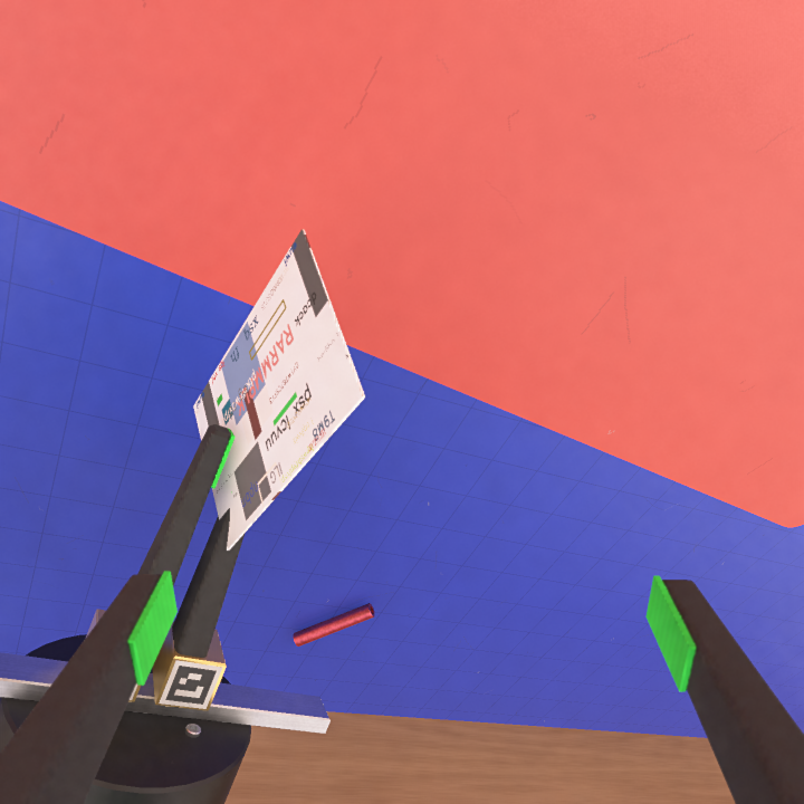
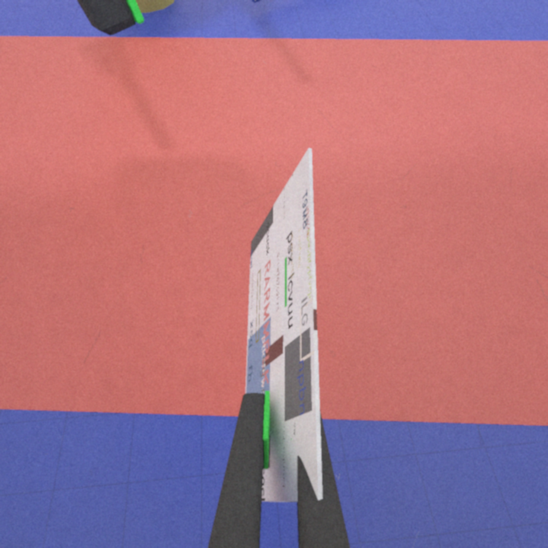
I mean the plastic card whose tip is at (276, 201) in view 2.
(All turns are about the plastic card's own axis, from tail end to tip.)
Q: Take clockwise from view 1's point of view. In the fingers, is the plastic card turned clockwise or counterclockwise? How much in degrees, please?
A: counterclockwise, 20°

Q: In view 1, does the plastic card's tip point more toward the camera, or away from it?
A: toward

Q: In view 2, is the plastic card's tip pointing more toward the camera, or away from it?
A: away

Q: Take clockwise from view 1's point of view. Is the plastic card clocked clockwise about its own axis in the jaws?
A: no

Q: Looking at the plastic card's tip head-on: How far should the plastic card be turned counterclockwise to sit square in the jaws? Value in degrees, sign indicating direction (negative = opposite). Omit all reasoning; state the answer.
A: -20

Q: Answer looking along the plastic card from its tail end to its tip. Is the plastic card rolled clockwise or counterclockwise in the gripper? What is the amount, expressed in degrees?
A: clockwise, 20°
